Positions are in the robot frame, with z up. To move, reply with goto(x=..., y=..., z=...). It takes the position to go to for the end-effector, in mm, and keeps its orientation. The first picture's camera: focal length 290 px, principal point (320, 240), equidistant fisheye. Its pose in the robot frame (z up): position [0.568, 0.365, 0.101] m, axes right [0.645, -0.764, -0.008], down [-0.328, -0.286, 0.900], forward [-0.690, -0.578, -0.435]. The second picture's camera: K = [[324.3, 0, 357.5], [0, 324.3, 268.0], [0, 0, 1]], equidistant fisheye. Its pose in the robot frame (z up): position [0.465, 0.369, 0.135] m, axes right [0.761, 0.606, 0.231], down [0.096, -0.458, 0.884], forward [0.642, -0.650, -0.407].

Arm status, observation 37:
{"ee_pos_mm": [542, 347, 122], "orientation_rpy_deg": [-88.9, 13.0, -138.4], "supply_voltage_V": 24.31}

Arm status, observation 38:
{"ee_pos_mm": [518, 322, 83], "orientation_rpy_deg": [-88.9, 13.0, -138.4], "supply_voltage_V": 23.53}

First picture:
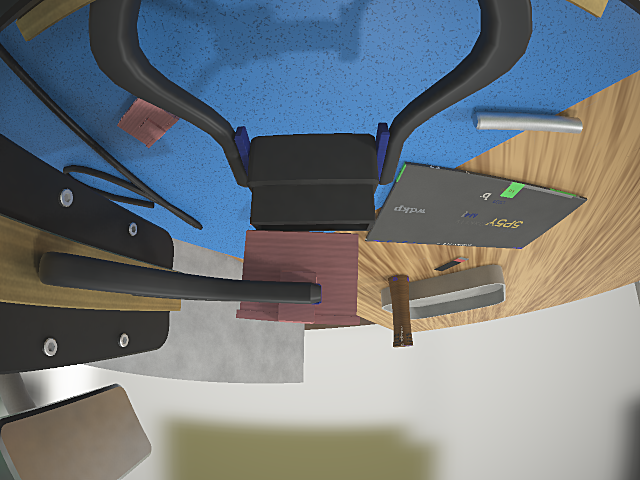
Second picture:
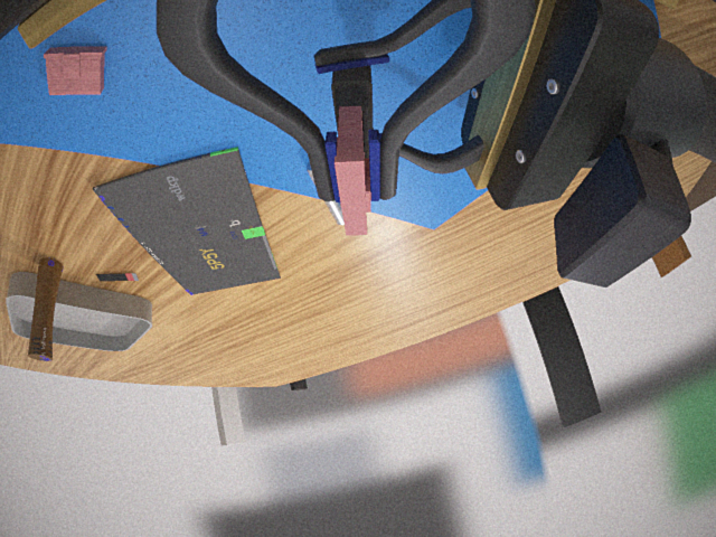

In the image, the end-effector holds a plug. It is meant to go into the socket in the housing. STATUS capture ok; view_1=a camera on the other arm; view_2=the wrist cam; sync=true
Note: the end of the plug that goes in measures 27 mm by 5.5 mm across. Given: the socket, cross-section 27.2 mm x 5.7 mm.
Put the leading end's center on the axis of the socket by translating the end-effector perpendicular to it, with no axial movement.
goto(x=520, y=320, z=83)
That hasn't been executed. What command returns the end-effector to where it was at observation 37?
goto(x=542, y=347, z=122)
